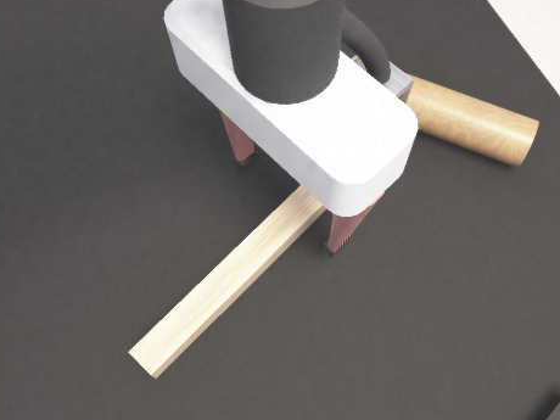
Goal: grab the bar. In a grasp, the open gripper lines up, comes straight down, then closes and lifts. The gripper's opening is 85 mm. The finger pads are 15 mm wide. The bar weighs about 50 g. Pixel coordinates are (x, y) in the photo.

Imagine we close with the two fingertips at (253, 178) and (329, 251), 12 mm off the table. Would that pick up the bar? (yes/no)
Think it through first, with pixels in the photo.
Way in: clear.
The fingers overlap it by 6 mm from their tips.
Width at the pads: 23 mm
Once gripped, the pads press on it head-on.
Weight: about 50 g
Center of mass: (242, 266), 55 mm horizontally from the middle of where it's gripped
The pads can hold that.
Answer: yes
